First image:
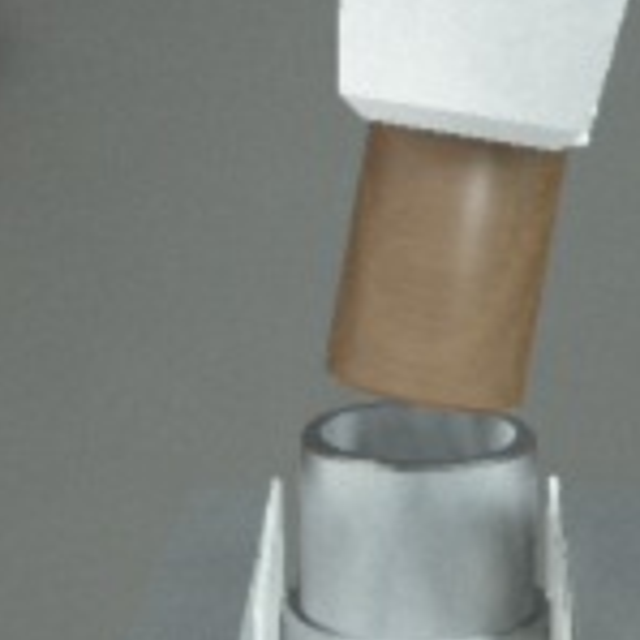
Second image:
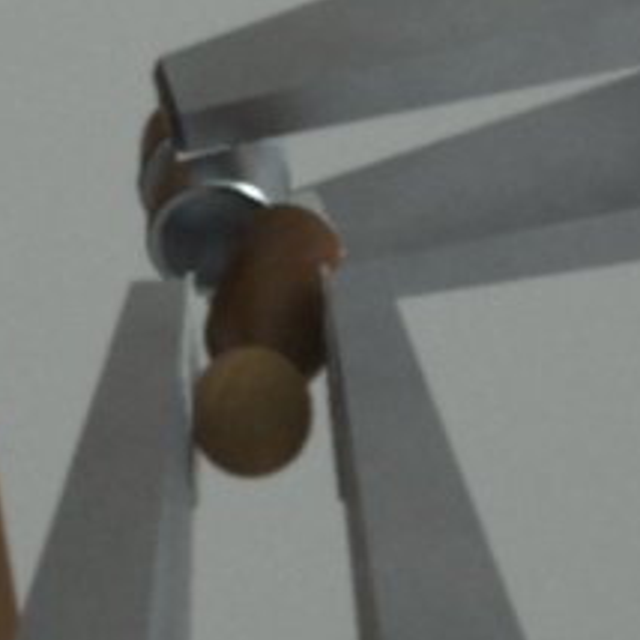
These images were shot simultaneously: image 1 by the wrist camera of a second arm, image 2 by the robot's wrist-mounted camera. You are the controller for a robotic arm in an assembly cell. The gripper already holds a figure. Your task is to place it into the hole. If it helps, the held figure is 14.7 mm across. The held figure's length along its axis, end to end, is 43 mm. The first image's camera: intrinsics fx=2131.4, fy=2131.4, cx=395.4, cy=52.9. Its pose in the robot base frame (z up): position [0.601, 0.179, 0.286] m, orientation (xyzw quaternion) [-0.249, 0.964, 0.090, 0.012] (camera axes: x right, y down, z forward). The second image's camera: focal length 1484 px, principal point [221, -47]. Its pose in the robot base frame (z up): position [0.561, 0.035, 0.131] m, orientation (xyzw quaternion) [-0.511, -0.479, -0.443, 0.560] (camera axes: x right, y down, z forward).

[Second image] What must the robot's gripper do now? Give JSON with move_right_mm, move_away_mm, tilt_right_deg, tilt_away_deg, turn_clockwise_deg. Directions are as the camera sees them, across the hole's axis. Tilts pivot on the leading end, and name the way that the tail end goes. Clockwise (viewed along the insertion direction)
{"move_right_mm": -8.9, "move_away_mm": 1.3, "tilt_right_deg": 8, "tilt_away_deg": 9, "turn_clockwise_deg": 0}
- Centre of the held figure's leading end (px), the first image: [420, 392]
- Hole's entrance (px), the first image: [418, 431]
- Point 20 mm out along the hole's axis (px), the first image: [420, 175]
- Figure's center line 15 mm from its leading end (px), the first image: [458, 189]
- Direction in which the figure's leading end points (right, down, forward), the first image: [-0.18, 0.98, -0.02]
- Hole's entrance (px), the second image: [215, 241]
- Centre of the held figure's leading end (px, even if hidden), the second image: [284, 254]
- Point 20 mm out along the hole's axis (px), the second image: [217, 338]
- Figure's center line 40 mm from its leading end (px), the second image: [246, 431]
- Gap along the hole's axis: 6 mm
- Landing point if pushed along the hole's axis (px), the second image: [282, 229]
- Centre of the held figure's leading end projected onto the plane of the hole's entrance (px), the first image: [420, 466]
